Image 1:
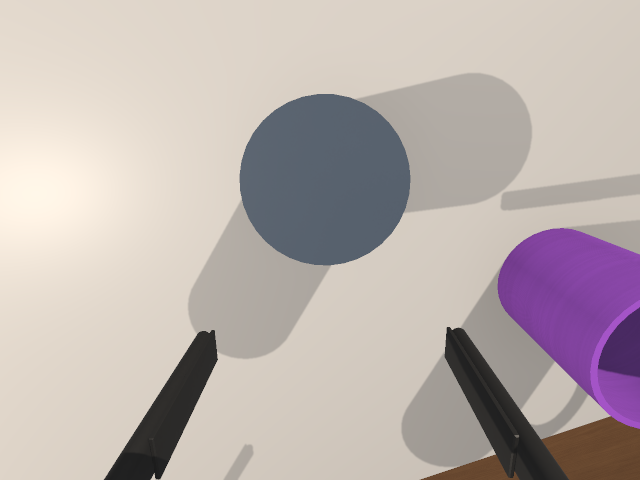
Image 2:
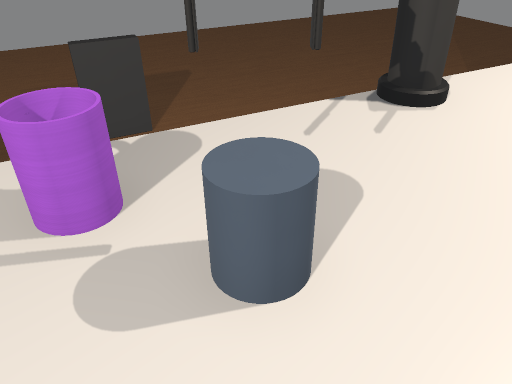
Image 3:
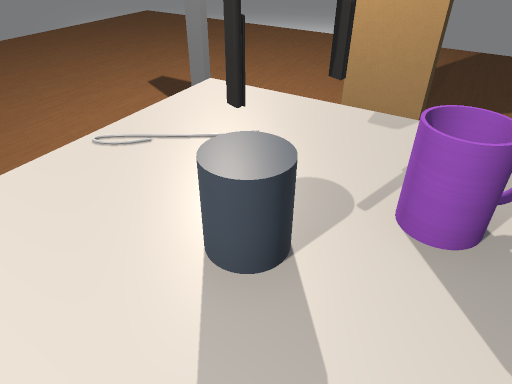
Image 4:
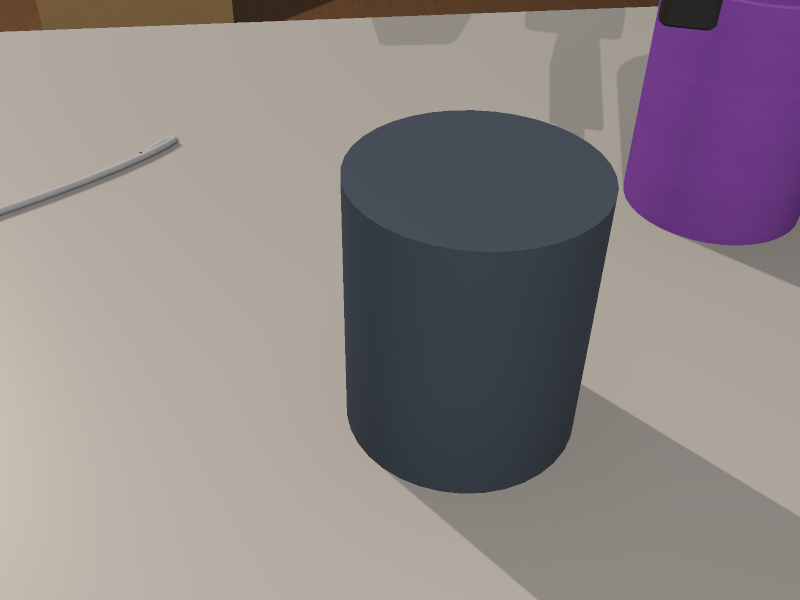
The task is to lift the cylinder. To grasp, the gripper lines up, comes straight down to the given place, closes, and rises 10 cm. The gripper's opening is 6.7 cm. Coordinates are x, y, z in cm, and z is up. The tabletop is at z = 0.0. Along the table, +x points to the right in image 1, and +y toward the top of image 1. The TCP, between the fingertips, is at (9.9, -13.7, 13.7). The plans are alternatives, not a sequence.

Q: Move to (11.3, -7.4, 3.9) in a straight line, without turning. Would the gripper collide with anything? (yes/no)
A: yes

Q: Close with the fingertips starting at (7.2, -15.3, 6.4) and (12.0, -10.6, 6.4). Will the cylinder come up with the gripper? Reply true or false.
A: false
